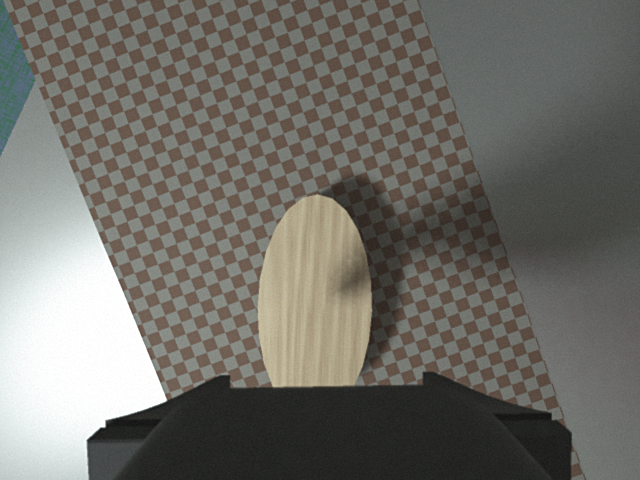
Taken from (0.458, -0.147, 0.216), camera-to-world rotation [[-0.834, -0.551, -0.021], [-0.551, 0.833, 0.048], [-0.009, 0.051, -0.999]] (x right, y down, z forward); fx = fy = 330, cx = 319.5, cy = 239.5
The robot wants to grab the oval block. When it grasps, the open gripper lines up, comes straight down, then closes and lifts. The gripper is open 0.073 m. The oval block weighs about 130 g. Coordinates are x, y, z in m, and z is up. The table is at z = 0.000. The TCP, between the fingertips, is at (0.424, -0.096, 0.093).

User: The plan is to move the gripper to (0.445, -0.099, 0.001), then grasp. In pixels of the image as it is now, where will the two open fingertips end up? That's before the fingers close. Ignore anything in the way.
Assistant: (244, 295) and (355, 293)

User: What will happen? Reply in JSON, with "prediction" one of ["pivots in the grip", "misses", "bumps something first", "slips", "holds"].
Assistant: {"prediction": "bumps something first"}

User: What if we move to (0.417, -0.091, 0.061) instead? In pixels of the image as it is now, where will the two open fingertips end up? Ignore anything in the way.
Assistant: (254, 368) and (407, 365)

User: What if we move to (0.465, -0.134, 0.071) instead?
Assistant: (211, 241) and (377, 238)
